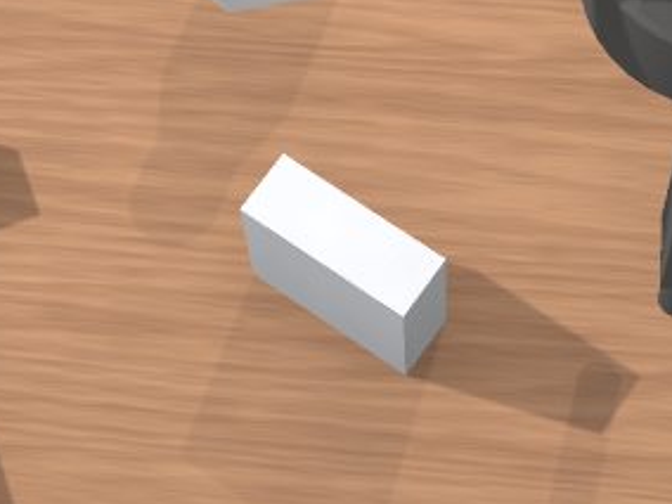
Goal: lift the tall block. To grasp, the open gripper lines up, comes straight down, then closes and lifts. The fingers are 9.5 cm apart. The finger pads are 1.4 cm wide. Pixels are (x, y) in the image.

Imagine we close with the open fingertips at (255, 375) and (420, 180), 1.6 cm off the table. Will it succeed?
Yes.
